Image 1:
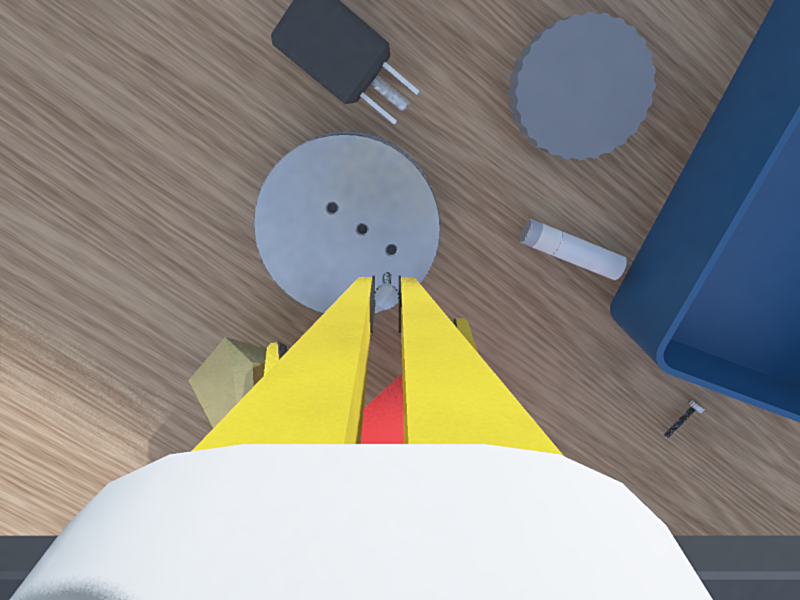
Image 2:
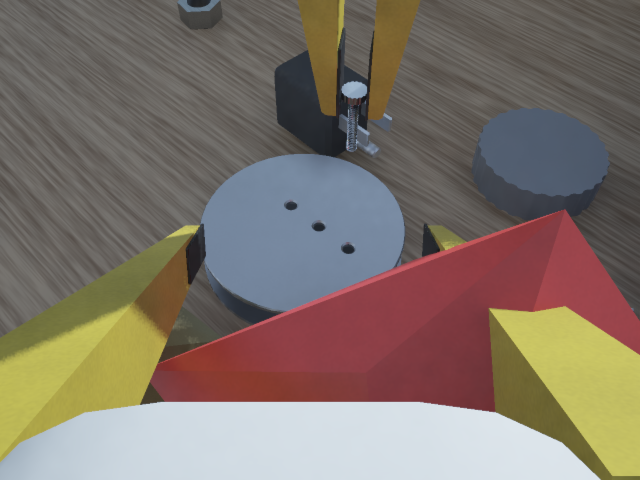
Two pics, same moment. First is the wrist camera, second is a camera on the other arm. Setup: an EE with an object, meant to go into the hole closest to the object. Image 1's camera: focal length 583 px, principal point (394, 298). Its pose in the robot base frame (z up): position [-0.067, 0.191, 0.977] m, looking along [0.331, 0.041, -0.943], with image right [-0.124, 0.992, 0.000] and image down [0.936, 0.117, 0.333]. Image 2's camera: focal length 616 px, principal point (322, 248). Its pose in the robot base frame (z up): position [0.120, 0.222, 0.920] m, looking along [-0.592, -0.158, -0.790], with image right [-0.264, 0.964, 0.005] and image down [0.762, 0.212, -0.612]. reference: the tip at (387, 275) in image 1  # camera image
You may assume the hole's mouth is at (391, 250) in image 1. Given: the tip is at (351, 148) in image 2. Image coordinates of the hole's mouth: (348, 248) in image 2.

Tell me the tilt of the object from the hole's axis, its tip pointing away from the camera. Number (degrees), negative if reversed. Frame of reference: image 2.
0.0

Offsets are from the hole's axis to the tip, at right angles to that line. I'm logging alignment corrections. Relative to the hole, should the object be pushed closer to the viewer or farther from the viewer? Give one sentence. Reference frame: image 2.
It should be pushed closer to the viewer.

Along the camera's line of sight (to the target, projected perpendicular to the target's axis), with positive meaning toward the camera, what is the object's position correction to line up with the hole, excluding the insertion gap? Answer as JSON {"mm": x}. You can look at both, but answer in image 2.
{"mm": 3.0}
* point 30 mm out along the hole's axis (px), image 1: (391, 272)
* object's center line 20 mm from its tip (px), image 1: (386, 296)
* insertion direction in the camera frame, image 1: [0.00, -0.33, 0.94]
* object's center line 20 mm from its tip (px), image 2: (354, 93)
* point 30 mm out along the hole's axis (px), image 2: (352, 188)
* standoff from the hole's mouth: 43.5 mm
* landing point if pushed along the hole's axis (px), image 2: (346, 241)
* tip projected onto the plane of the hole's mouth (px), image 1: (388, 243)
